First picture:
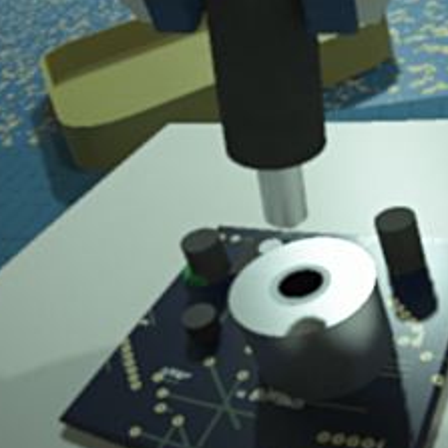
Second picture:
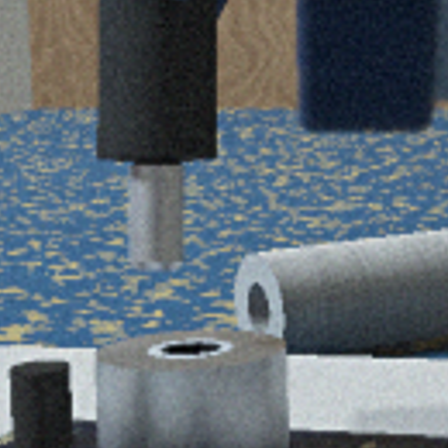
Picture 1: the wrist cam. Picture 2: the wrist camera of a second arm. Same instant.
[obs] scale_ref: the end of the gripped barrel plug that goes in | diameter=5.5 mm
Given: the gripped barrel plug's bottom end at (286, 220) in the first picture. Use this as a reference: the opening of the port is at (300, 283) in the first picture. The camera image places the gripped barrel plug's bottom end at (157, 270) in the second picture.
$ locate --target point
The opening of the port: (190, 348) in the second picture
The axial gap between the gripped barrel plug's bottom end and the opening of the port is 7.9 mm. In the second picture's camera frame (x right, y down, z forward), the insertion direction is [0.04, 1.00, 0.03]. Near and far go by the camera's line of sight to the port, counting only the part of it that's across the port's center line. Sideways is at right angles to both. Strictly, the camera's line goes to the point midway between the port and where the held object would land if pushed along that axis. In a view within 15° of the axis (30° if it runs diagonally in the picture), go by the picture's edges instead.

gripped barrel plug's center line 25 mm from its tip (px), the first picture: (263, 30)
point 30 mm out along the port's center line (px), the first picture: (229, 66)
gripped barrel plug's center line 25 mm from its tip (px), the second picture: (158, 19)
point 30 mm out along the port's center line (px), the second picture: (177, 45)
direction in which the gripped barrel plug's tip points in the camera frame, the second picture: [0.01, 0.99, -0.13]
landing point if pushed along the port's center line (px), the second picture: (160, 349)
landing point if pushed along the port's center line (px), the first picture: (303, 268)

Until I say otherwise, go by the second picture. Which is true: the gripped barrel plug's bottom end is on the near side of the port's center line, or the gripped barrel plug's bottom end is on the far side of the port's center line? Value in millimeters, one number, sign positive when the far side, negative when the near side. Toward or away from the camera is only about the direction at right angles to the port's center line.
+0.4

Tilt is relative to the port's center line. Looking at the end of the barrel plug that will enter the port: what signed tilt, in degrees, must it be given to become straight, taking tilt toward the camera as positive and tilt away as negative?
-9°

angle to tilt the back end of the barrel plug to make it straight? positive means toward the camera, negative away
+9°

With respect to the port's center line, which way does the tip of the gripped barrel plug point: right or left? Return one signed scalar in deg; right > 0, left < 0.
-3

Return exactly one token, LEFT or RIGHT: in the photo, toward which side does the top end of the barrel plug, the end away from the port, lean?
RIGHT
